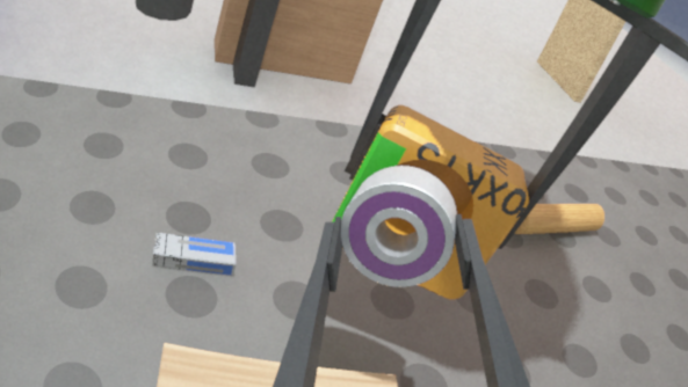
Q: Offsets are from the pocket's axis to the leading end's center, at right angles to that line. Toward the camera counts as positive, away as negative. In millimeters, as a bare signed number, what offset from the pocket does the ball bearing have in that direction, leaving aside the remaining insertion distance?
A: 1.2
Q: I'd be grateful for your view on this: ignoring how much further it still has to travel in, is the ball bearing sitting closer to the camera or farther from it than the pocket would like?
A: closer
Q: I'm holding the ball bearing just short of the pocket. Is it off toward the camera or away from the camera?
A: It's off toward the camera.
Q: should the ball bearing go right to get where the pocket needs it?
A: yes
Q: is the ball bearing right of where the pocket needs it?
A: no
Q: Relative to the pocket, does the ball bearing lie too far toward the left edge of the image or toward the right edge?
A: It lies too far toward the left edge.
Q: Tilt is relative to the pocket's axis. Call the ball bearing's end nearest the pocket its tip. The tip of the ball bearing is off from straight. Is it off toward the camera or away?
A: away
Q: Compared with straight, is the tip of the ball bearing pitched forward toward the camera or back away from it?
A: The tip is pitched back away from the camera.
